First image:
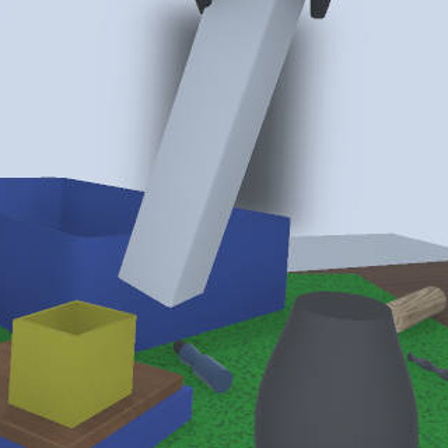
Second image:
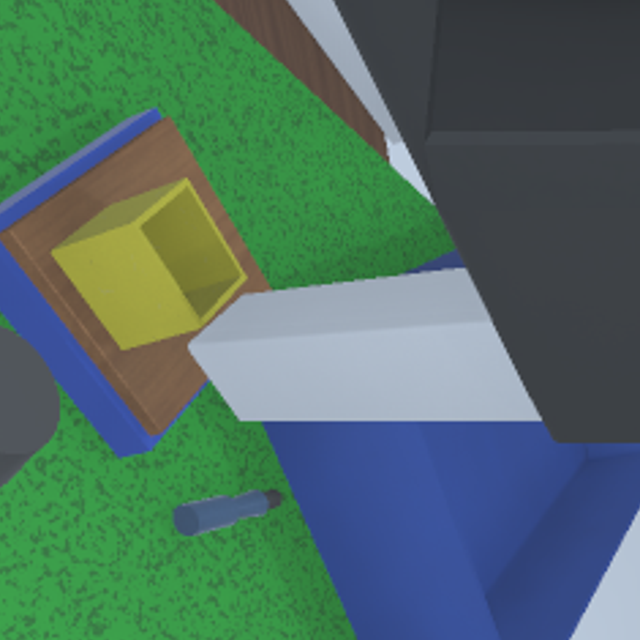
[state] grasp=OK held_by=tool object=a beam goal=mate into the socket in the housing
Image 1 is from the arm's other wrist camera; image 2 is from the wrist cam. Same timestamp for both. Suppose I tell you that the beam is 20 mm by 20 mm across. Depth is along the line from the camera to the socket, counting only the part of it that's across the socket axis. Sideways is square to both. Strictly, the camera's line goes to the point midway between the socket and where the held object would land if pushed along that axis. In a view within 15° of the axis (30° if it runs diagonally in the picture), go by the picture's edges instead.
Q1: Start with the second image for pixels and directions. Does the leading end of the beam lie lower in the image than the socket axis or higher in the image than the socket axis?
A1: Lower
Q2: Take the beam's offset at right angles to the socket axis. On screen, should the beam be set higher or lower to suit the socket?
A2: higher
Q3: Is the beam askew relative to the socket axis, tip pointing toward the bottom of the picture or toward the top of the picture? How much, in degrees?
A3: 5° up
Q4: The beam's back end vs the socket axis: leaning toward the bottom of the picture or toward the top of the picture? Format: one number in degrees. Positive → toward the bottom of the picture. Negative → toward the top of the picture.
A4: 5
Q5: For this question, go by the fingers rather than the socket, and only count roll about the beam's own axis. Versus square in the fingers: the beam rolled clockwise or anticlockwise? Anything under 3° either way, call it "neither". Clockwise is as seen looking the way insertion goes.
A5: Clockwise
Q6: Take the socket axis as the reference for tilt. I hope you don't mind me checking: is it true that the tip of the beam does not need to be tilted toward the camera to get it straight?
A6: No
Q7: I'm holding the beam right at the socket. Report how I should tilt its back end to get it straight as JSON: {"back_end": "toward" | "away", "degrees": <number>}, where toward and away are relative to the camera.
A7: {"back_end": "away", "degrees": 16}
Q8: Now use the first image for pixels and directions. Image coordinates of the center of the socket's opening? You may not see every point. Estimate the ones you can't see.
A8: (76, 317)
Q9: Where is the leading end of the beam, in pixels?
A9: (161, 284)
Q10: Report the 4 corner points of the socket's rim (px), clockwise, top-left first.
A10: (20, 319), (76, 301), (129, 315), (77, 335)
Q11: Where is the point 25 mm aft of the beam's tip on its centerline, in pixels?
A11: (187, 208)
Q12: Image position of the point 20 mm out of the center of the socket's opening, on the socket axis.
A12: (81, 247)
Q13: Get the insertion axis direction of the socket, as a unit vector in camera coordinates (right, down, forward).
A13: [-0.06, 1.00, 0.02]
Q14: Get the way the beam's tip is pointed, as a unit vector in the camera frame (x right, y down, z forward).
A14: [-0.33, 0.93, 0.15]
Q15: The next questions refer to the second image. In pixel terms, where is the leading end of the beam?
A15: (244, 358)
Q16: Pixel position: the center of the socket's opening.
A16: (194, 252)
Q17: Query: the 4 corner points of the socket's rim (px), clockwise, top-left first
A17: (139, 226), (187, 186), (241, 275), (200, 319)
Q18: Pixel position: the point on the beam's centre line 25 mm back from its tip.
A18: (321, 353)
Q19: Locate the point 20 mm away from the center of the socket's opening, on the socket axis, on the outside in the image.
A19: (267, 229)
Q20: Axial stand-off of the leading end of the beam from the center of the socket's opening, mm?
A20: 8 mm
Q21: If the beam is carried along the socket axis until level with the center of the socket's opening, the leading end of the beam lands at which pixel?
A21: (215, 366)
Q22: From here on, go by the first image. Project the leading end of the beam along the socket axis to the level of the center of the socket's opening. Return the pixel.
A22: (160, 310)
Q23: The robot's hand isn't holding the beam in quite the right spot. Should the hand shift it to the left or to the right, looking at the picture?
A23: It should shift it to the left.
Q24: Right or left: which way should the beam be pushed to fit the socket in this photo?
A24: It should be pushed to the left.
